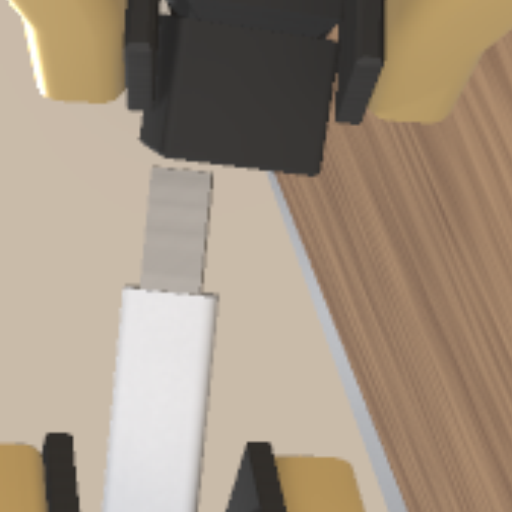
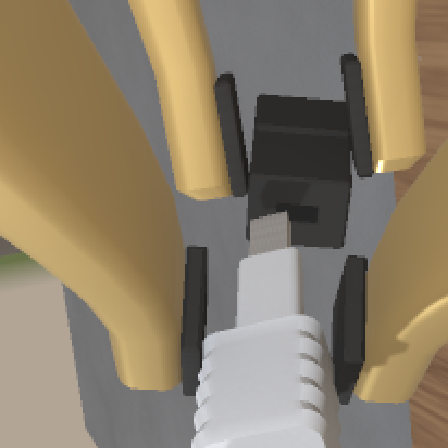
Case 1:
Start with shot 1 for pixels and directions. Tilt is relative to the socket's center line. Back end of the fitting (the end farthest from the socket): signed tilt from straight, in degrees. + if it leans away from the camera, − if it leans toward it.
-4°
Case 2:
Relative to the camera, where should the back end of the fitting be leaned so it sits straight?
Away from the camera
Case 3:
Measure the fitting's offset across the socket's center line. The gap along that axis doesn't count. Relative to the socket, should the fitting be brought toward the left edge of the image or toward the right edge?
It should be brought toward the right edge.
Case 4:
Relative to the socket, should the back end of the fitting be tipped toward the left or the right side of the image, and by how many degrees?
Toward the left side, 3 degrees
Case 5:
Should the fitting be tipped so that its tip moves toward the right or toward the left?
Its tip should move toward the right.
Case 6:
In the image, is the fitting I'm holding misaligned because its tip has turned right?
No
